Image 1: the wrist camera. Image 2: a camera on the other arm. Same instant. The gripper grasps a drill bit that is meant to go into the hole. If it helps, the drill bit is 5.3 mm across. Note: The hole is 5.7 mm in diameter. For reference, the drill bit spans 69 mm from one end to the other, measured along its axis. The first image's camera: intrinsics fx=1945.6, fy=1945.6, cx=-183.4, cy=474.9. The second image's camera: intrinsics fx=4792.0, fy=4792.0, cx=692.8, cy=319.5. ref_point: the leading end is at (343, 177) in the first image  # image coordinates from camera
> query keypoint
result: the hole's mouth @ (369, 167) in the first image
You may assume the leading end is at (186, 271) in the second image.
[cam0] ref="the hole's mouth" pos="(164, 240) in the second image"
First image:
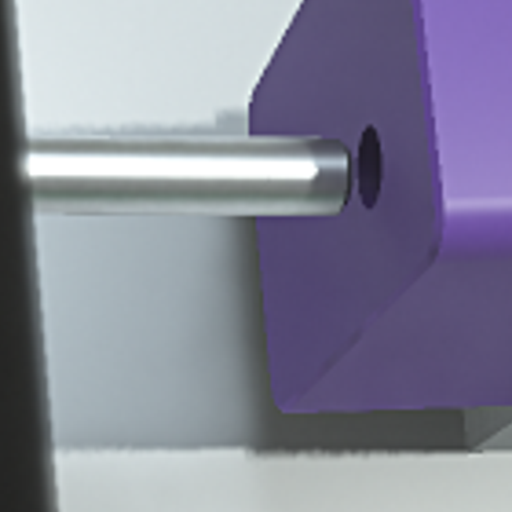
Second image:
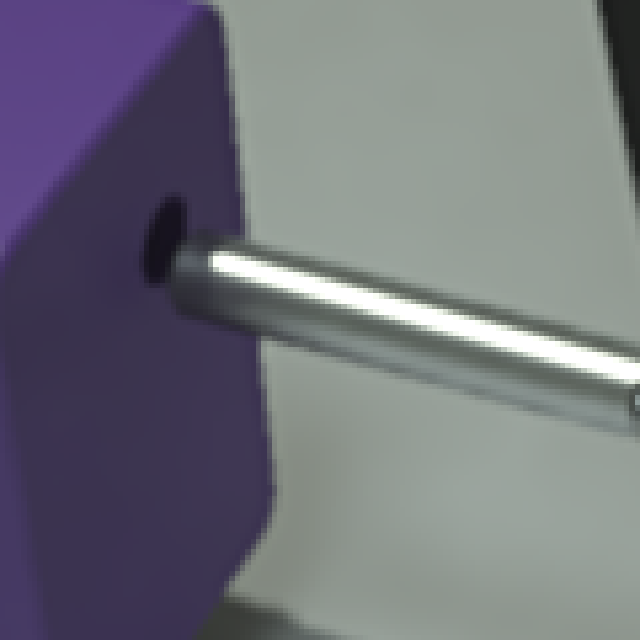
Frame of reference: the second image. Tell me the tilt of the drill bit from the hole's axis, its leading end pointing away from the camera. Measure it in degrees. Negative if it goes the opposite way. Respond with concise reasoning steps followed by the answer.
If it were straight, the drill bit would be seen about 66° from end-on
It's seen about 63° from end-on
Its tail end leans 66 - 63 = 3° nearer to the camera, so its leading end points further from the camera
=> 3
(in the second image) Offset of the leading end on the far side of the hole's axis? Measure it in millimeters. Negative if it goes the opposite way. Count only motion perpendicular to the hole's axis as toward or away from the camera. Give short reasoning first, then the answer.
The second image: leading end at (186, 271), hole at (164, 240)
The first image: leading end at (343, 177), hole at (369, 167)
Let g be the gap along the axis, d the offset away from the second image's camera, and s the offset downward in the second image
s ≈ 1.4 mm
In the second image it looks 1.7 mm out along the axis: 0.91 g + 0.41 d = 1.7
In the first image it looks 0.6 mm across the axis (down is positive): 0.91 d - 0.42 s = 0.6
Solving: g = 1.3 mm, d = 1.3 mm
=> 1.3
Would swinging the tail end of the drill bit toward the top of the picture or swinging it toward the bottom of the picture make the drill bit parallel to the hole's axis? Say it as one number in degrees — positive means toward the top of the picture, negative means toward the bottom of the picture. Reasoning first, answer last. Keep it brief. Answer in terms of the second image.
Leading end at (186, 271)
20 mm back along its center line: (486, 351)
If it were straight, that would be at (491, 356)
The difference has a component of 3.4 px toward the top of the picture
At about 17.26 px/mm, that's 3.4 / 17.26 = 0.2 mm
Its tail end leans asin(0.2 / 20) = 1° that way, so its leading end points toward the bottom of the picture
=> -1
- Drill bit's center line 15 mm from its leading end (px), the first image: (127, 175)
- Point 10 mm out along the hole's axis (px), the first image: (222, 172)
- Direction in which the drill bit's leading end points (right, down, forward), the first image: [1.00, 0.00, 0.05]
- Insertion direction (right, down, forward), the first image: [1.00, -0.03, 0.01]
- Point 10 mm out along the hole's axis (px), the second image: (316, 282)
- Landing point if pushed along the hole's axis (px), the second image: (167, 265)
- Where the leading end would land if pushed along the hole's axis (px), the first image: (361, 176)
